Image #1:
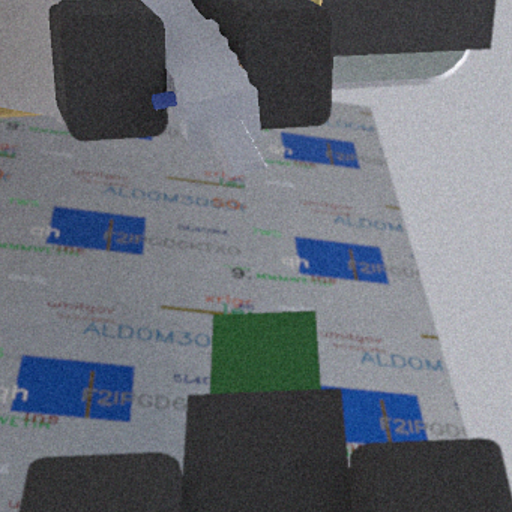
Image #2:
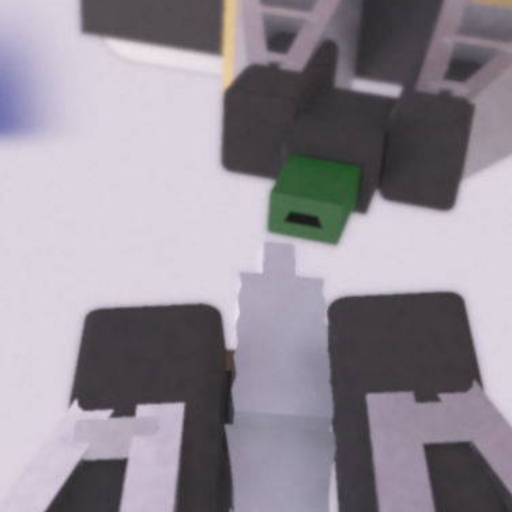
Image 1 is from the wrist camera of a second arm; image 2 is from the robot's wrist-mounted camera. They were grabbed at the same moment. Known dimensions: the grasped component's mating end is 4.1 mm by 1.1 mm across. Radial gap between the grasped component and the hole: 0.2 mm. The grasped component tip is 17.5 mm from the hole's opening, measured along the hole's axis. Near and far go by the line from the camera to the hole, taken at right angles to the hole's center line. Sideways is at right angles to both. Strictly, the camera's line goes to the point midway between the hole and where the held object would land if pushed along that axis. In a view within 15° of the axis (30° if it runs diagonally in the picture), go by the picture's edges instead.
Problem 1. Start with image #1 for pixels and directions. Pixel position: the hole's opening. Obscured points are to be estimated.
[266, 337]
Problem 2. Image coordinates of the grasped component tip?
[247, 168]
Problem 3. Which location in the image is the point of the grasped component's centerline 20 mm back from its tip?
[200, 76]
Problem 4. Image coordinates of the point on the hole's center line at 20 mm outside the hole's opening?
[264, 210]
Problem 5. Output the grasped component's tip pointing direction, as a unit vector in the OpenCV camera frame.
[0.29, 0.64, -0.71]
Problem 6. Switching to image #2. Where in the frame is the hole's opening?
[303, 219]
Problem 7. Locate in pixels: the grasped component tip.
[278, 246]
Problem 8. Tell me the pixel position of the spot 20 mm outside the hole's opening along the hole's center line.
[255, 311]
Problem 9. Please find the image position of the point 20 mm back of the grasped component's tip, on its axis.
[279, 373]
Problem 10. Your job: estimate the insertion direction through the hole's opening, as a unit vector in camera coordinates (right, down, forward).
[0.24, -0.46, 0.86]
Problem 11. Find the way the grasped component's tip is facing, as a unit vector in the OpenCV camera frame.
[-0.02, -0.49, 0.87]
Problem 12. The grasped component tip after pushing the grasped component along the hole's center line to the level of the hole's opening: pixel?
[318, 172]
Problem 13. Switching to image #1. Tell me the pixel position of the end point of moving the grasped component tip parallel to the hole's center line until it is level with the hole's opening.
[247, 279]
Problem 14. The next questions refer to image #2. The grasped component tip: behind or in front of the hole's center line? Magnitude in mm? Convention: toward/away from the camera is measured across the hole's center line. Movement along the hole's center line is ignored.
6.4 mm in front
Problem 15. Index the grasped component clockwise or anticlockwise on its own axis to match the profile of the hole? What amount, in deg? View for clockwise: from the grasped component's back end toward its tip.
2 degrees anticlockwise
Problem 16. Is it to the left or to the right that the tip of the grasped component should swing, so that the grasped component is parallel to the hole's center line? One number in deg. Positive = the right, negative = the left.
14
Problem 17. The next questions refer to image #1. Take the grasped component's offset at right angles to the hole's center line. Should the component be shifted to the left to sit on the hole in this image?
No
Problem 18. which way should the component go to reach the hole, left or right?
right
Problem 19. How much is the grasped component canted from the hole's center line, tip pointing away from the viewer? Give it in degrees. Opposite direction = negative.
-1
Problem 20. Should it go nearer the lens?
No
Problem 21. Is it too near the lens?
Yes
